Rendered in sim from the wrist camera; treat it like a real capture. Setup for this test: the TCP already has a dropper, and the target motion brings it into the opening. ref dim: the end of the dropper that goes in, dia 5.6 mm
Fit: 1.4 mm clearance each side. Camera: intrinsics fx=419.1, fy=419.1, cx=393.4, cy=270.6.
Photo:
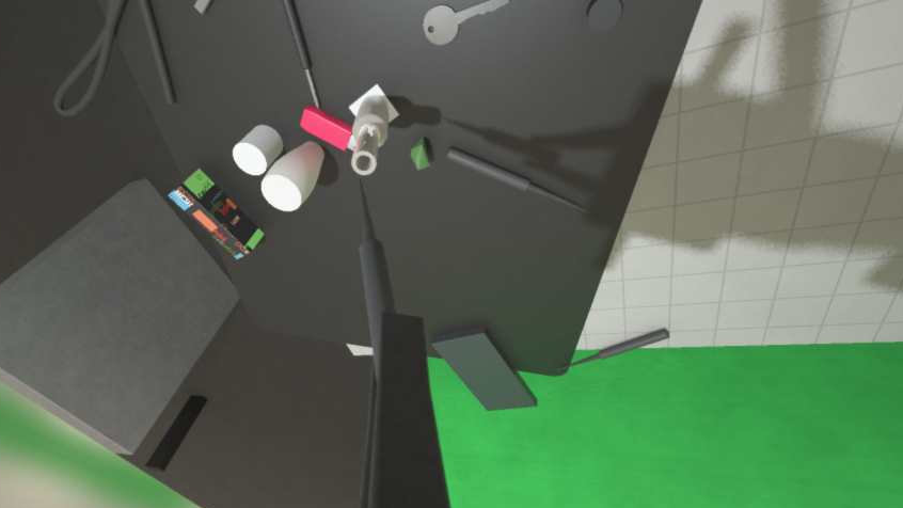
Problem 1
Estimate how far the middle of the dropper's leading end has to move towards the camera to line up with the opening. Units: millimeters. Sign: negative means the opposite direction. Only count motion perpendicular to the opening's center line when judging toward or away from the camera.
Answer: 1.1
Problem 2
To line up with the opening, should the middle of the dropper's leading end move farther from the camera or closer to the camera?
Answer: Closer
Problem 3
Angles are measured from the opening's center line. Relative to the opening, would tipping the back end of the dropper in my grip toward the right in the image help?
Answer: No
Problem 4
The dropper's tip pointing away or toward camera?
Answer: toward
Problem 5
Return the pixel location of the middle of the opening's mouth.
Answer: [363, 163]
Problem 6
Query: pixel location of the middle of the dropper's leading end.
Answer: [359, 179]
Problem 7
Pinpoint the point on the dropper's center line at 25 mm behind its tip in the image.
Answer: [364, 207]
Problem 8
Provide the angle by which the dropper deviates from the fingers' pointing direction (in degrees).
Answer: 12
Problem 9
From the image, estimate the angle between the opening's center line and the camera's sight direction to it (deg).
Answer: 20
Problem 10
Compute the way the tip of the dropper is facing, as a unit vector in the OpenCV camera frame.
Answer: [-0.14, -0.66, 0.74]
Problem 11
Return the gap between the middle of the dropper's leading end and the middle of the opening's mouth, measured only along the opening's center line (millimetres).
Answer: 19.7
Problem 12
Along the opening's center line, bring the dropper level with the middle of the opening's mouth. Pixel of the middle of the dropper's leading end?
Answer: [362, 165]
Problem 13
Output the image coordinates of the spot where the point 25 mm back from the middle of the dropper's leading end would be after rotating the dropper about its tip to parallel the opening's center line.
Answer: [355, 201]
